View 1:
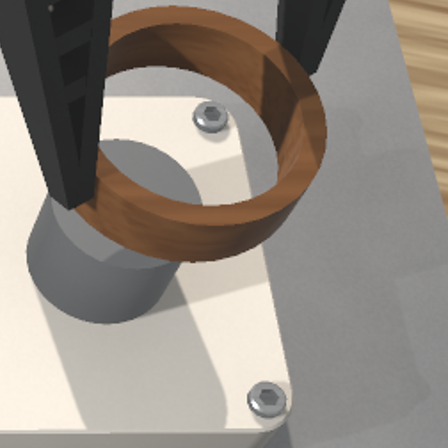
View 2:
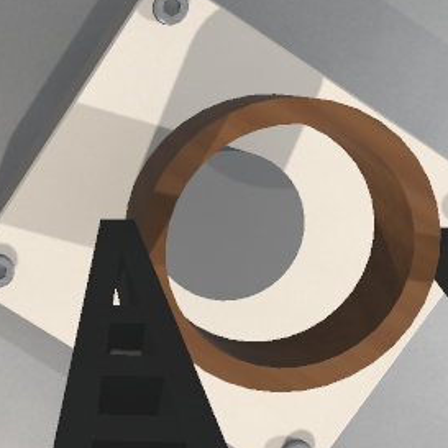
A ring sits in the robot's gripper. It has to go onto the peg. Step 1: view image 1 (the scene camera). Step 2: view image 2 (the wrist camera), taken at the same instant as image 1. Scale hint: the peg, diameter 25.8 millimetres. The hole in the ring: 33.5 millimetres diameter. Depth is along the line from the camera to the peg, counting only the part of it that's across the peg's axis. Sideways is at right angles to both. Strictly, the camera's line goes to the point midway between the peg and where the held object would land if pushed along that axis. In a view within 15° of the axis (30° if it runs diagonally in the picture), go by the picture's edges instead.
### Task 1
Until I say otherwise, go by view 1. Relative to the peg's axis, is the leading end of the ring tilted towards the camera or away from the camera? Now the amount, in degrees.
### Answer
0 deg
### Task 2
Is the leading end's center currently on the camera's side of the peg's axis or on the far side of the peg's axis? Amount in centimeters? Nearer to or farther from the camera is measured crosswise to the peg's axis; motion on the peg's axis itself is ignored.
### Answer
0.0 cm
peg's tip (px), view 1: [126, 202]
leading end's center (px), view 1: [172, 152]
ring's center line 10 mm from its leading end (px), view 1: [190, 116]
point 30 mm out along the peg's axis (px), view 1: [178, 100]
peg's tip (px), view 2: [228, 226]
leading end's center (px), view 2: [260, 232]
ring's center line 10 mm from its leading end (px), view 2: [286, 246]
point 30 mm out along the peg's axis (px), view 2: [297, 268]
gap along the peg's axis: 1.8 cm
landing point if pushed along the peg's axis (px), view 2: [223, 211]
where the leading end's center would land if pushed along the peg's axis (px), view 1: [141, 211]
